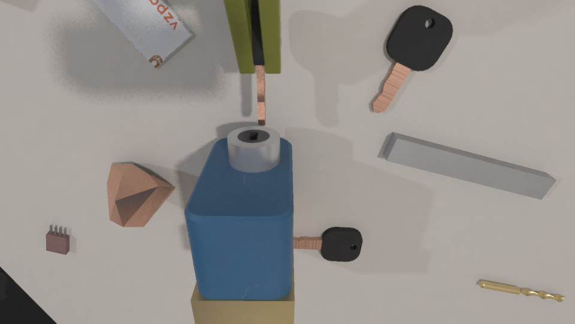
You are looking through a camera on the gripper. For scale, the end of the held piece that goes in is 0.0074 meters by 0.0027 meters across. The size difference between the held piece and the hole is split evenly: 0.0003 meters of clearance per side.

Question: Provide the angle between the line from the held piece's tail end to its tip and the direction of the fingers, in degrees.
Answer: 47°

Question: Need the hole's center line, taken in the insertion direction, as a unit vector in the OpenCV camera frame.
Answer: [-0.01, 0.88, 0.48]

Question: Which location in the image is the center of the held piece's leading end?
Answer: (262, 124)

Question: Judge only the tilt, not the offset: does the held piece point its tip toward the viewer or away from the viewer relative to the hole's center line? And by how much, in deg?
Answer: toward, 5°

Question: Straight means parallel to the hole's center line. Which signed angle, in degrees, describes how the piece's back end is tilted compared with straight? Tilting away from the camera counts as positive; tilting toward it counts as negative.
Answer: +5°

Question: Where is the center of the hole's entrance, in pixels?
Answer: (253, 136)

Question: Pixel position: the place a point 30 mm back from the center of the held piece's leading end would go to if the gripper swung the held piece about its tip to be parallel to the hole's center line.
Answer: (259, 47)

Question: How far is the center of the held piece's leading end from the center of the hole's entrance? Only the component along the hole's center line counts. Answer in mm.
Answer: 5.2 mm

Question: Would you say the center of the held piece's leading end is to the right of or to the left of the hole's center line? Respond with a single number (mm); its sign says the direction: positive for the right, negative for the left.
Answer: 3.6

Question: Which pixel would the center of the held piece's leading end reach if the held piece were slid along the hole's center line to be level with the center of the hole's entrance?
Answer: (262, 136)

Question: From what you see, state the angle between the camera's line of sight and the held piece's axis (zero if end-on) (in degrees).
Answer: 73°

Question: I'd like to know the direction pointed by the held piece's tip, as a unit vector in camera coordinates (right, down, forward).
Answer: [-0.01, 0.92, 0.40]

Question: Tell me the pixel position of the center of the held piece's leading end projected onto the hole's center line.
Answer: (253, 124)
